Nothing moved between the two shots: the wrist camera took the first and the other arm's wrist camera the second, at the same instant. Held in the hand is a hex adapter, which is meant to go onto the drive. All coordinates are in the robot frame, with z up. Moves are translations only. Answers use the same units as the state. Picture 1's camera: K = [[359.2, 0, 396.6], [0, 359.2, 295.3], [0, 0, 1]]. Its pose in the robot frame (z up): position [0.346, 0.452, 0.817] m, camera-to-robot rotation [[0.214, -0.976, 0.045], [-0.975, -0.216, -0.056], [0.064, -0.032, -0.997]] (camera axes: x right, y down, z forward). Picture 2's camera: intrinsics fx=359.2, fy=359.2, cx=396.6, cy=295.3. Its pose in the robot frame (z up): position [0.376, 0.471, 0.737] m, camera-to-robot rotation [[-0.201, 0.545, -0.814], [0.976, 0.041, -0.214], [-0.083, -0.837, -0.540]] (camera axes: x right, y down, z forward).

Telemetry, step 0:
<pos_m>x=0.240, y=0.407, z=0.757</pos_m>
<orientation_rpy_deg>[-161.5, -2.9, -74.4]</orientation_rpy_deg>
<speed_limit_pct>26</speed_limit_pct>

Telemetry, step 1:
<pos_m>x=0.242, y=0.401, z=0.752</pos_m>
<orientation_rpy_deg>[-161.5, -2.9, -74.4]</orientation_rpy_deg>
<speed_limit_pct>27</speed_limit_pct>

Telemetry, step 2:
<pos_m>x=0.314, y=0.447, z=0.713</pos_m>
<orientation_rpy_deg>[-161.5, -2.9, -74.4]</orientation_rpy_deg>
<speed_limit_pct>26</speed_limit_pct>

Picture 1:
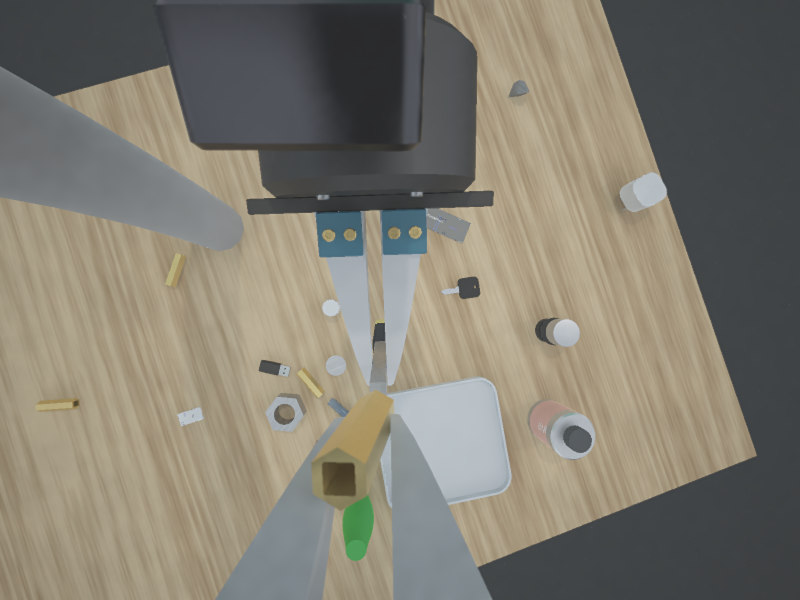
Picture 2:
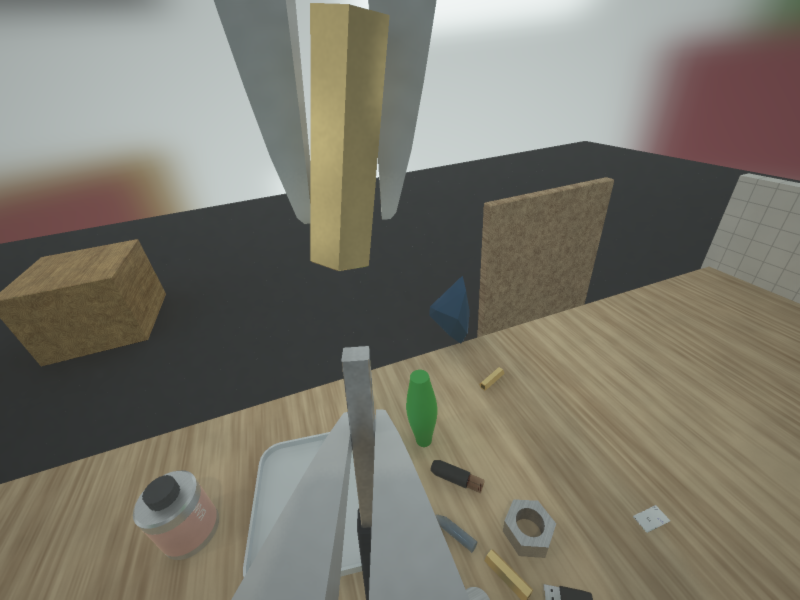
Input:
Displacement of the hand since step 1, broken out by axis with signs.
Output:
x=0.072, y=0.046, z=-0.039
